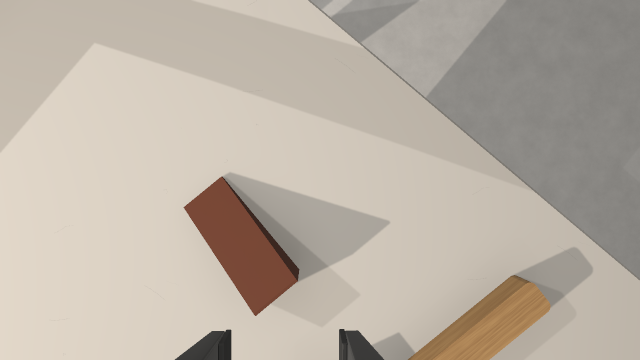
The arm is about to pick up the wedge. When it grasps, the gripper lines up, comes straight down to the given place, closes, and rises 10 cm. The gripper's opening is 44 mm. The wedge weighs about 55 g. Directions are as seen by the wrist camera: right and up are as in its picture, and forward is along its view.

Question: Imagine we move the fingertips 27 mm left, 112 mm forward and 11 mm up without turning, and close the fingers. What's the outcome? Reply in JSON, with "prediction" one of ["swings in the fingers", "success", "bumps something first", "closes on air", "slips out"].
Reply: {"prediction": "bumps something first"}

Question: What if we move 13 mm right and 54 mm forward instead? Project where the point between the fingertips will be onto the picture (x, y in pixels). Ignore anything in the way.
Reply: (317, 305)

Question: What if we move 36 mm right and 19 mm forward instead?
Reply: (368, 330)
